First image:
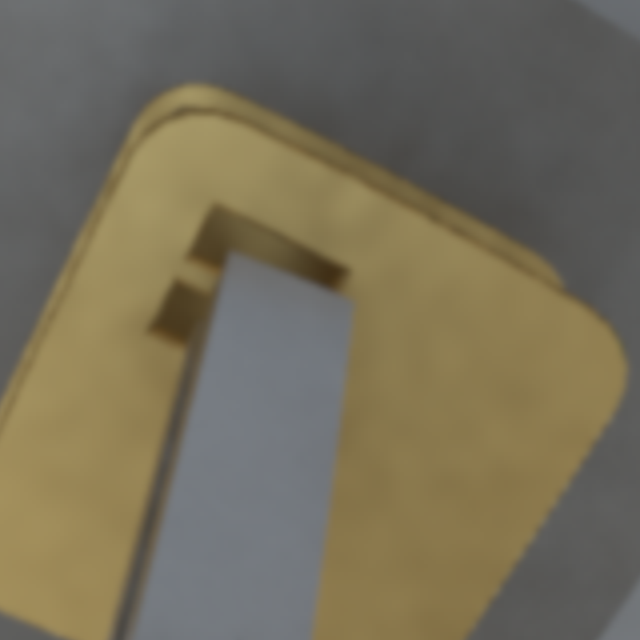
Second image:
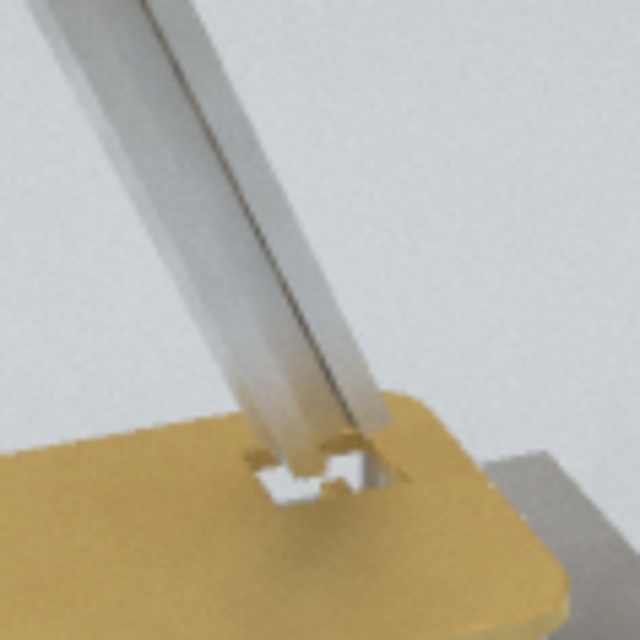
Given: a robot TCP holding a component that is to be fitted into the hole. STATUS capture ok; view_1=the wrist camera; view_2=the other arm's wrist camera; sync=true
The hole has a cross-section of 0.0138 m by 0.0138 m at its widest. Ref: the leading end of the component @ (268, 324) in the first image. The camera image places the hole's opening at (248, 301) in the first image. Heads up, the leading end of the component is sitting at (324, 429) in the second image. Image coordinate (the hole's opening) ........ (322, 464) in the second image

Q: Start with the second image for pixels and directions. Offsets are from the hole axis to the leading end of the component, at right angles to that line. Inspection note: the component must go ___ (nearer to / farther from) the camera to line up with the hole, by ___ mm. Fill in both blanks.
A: Farther from, 1.8 mm
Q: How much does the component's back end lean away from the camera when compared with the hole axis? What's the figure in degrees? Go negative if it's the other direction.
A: -6
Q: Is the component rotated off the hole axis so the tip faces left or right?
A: Right
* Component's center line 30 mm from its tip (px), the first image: (225, 536)
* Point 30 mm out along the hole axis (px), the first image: (266, 396)
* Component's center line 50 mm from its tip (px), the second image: (116, 19)
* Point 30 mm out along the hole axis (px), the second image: (306, 202)
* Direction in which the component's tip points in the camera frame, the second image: [0.34, 0.73, 0.59]
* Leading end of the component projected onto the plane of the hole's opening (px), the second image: (326, 471)
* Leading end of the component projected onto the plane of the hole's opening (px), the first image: (265, 311)
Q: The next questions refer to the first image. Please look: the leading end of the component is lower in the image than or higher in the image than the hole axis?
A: Lower
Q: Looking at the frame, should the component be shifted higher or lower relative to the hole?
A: Higher
